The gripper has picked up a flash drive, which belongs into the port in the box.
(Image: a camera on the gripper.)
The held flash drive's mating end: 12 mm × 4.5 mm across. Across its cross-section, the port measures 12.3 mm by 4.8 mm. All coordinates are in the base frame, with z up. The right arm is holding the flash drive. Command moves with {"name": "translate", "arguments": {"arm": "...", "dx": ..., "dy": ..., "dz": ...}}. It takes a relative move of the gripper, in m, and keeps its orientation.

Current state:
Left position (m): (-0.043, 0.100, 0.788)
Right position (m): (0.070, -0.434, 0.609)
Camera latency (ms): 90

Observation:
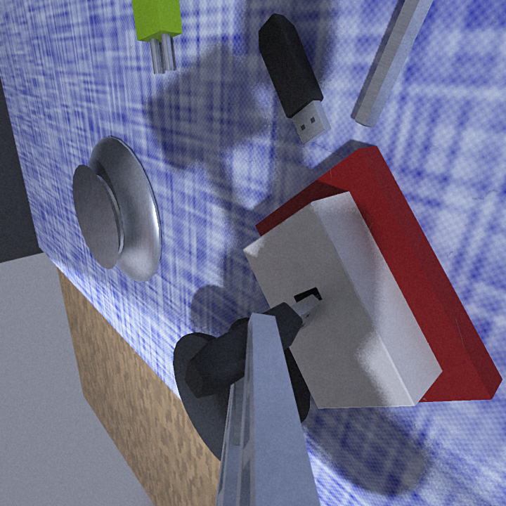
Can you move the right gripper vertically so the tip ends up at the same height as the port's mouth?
{"name": "translate", "arguments": {"arm": "right", "dx": 0.000, "dy": 0.000, "dz": -0.001}}
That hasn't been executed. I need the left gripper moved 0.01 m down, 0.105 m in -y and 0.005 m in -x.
{"name": "translate", "arguments": {"arm": "left", "dx": -0.005, "dy": -0.105, "dz": -0.010}}
